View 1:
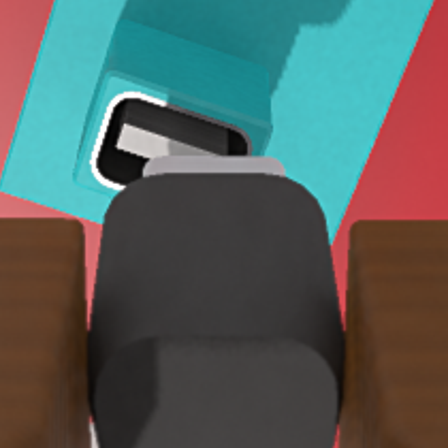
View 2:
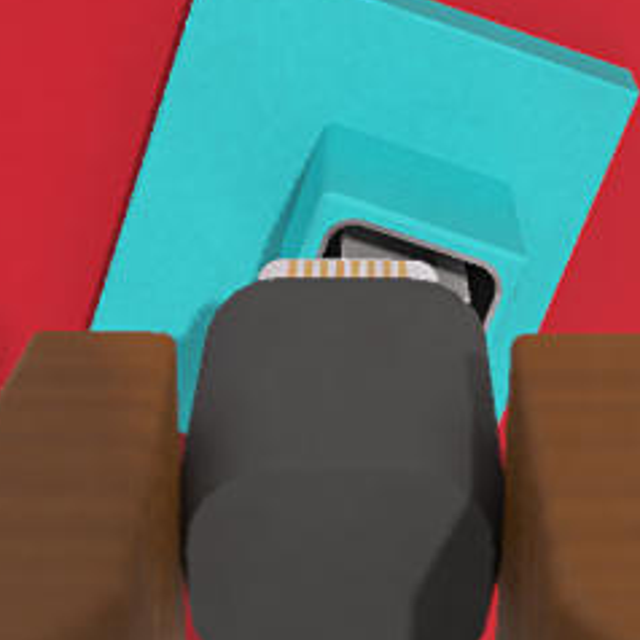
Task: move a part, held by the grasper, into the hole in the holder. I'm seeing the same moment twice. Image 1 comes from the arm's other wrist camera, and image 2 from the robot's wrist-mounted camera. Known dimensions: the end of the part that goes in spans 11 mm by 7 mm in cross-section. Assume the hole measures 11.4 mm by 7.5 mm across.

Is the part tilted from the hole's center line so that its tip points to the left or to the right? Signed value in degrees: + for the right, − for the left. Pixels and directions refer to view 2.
0
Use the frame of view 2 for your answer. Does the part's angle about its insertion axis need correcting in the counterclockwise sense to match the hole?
No.
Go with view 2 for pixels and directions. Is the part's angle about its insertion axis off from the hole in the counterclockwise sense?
Yes.
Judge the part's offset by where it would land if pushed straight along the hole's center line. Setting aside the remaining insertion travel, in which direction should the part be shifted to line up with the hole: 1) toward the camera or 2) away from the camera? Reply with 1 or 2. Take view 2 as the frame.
2
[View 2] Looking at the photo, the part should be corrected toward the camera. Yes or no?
No
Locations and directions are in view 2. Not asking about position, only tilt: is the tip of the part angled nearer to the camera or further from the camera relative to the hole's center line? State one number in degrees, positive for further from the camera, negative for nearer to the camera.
1
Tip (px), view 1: (213, 198)
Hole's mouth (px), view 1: (171, 156)
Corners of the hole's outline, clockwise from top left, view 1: (118, 90), (253, 136), (222, 219), (90, 175)
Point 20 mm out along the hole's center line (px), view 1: (163, 252)
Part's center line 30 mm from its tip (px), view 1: (215, 377)
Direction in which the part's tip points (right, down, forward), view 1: [0.02, -0.50, 0.86]
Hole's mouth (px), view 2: (400, 297)
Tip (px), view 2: (347, 313)
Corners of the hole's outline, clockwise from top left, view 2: (336, 216), (504, 273), (462, 375), (298, 321)
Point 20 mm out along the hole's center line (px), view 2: (407, 424)
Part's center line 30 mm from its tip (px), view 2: (340, 527)
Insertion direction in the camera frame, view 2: [0.03, -0.49, 0.87]
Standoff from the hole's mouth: 6 mm
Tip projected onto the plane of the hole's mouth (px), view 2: (347, 278)
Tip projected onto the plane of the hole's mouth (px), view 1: (214, 171)
